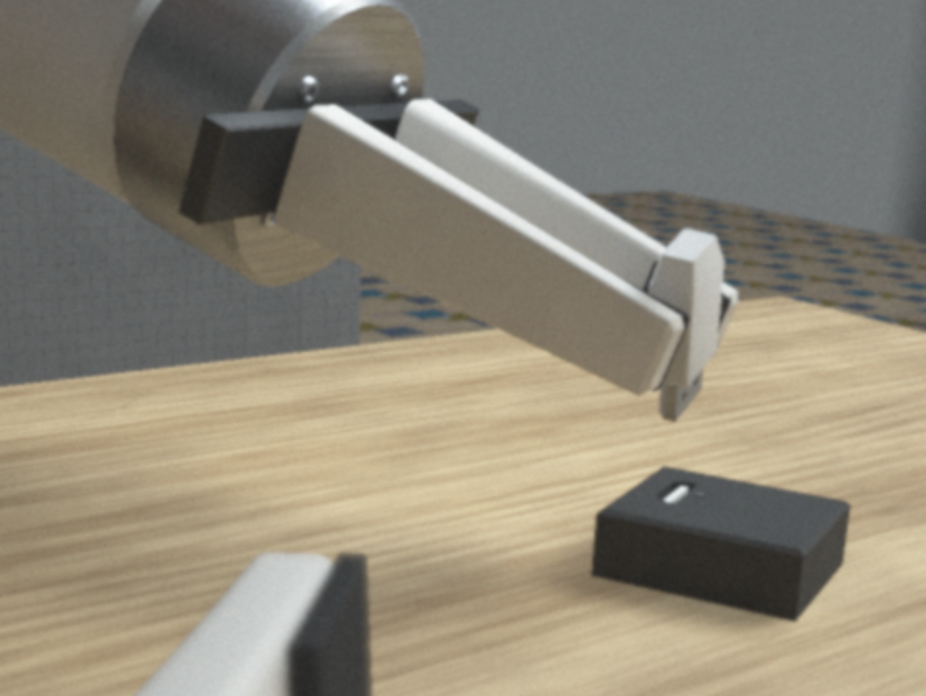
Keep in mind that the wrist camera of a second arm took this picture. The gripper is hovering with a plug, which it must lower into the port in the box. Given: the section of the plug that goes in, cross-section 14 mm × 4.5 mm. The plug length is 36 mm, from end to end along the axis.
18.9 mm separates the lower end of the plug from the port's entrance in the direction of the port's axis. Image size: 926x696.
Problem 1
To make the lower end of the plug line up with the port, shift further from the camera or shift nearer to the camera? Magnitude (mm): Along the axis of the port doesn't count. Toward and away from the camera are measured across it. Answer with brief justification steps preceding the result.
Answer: Leading end at (678, 403), port at (675, 490)
Gap along the axis ≈ 18.9 mm
Pushed straight in, it lands at (670, 492)
Its miss has a component of 1.6 px nearer to the camera
Scale that way ≈ 1.51 px/mm
Offset = 1.6 / 1.51 = 1.1 mm
Answer: further, 1.1 mm
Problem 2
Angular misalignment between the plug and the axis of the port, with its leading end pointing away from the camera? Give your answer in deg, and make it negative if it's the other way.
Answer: +18
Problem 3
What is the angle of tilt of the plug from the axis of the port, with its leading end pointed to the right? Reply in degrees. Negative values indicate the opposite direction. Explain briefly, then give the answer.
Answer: Leading end at (678, 403)
30 mm back along its center line: (687, 271)
If it were straight, that would be at (691, 255)
The difference has a component of 2.7 px to the left
At about 5.18 px/mm, that's 2.7 / 5.18 = 0.5 mm
Its upper end leans asin(0.5 / 30) = 1° that way, so its leading end points to the right
Answer: +1
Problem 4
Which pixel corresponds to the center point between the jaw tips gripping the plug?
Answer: (695, 344)
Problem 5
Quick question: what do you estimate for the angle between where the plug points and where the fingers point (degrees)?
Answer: 77°
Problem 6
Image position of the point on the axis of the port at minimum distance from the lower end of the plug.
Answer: (683, 402)
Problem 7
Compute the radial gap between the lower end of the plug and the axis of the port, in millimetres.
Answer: 1.5 mm
